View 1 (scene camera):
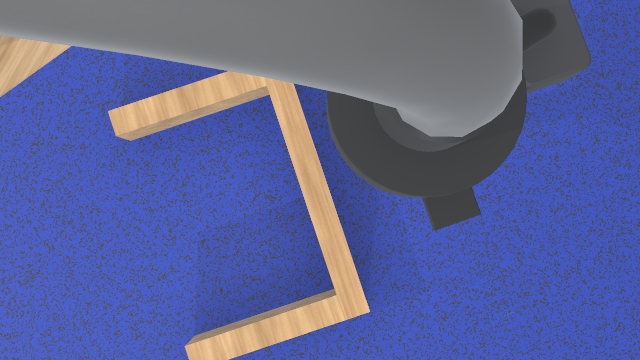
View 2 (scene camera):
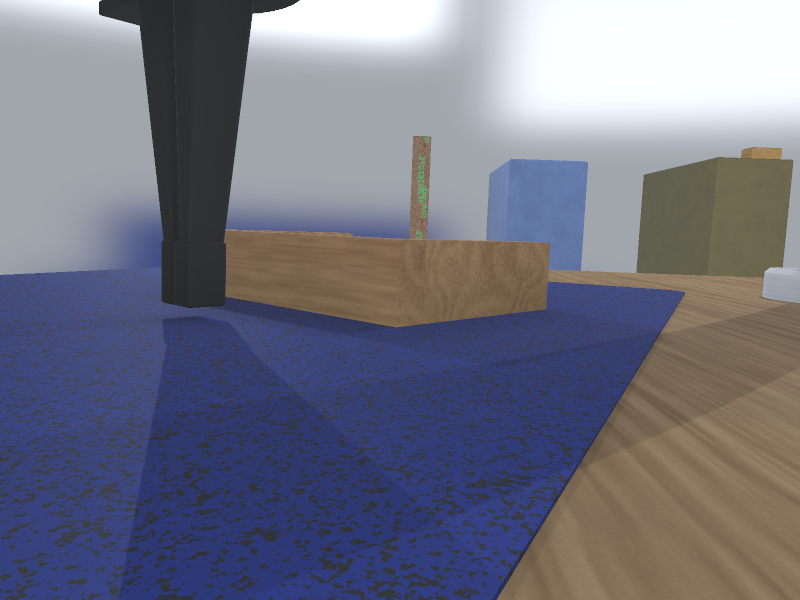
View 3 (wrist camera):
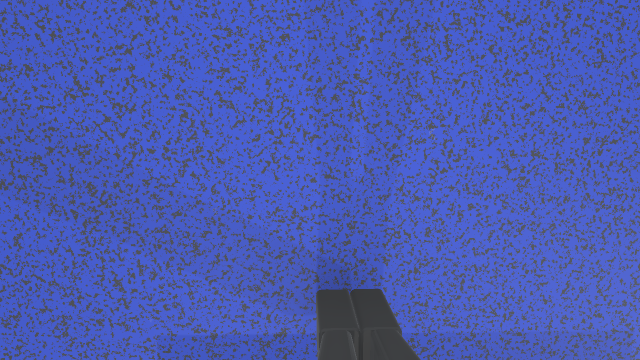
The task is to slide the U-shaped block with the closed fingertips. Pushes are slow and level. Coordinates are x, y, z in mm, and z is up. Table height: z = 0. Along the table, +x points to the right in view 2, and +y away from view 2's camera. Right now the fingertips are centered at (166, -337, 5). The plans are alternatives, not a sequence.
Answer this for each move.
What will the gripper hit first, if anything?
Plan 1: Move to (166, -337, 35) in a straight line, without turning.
Nothing
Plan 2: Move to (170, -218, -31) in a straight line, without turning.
The table
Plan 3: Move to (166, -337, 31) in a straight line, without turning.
Nothing
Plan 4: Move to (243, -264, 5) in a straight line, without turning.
The U-shaped block
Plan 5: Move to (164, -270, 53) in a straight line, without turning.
Nothing
